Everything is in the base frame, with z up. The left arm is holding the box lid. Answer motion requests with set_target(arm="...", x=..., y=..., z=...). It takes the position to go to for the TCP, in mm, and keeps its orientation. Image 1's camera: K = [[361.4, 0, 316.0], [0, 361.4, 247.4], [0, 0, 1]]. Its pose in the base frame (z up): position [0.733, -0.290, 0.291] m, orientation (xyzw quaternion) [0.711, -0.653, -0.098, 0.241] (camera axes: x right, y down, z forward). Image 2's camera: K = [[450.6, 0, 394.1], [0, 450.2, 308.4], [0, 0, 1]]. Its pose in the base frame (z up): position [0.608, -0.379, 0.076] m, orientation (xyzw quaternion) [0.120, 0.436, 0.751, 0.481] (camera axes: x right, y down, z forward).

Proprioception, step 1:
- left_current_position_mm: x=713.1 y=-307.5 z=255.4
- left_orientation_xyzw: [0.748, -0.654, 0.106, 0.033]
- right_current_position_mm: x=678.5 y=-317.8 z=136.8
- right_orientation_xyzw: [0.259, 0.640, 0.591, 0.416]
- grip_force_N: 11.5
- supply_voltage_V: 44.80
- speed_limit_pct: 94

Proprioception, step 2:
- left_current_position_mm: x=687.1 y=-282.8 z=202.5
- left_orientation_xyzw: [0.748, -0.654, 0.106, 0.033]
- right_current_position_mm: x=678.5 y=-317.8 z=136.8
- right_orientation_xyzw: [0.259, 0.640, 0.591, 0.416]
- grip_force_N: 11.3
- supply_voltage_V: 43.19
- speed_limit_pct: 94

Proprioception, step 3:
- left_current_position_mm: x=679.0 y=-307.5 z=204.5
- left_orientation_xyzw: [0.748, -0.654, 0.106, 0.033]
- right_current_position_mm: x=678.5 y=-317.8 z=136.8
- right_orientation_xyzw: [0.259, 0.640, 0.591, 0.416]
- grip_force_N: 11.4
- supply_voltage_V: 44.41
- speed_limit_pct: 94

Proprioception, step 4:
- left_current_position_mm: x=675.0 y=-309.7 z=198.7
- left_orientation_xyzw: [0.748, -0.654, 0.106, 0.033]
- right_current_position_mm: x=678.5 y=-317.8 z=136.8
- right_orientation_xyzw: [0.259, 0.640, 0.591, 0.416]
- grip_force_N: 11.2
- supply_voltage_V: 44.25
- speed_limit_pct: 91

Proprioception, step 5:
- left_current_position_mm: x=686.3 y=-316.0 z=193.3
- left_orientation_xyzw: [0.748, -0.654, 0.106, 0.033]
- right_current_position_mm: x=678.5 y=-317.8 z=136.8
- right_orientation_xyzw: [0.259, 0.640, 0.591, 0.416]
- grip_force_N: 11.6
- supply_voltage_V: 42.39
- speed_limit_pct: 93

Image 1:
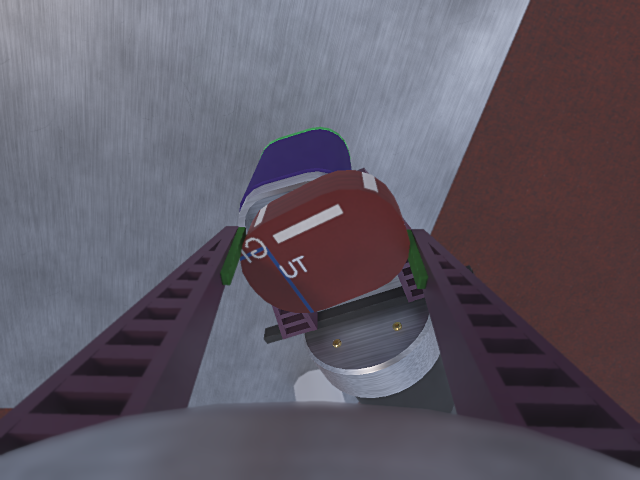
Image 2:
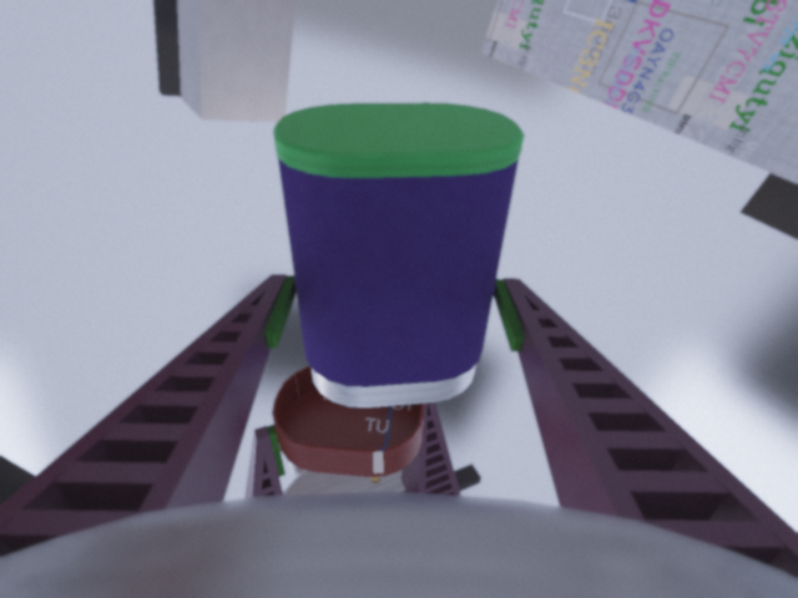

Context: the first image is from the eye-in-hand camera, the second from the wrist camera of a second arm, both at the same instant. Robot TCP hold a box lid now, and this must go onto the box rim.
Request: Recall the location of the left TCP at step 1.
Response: x=713.1 y=-307.5 z=255.4
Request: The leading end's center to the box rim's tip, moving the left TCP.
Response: set_target(arm="left", x=677.6, y=-311.3, z=167.2)
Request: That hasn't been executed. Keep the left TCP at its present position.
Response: set_target(arm="left", x=686.3, y=-316.0, z=193.3)
